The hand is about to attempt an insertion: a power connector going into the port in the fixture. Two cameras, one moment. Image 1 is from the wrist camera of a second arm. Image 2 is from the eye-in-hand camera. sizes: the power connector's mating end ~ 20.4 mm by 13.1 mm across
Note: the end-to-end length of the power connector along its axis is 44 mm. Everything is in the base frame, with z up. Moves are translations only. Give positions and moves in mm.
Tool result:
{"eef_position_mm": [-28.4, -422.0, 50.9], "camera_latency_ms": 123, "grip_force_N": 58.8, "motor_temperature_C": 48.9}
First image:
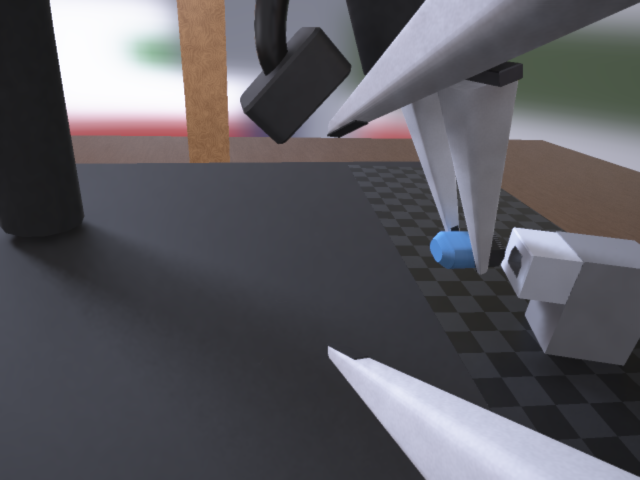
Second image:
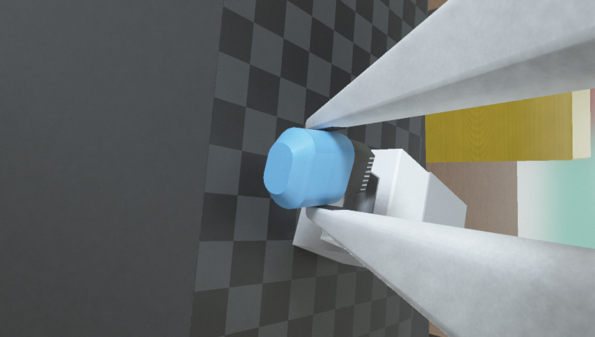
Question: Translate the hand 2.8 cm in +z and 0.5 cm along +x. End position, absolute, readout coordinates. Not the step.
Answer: [-23.4, -422.0, 78.9]
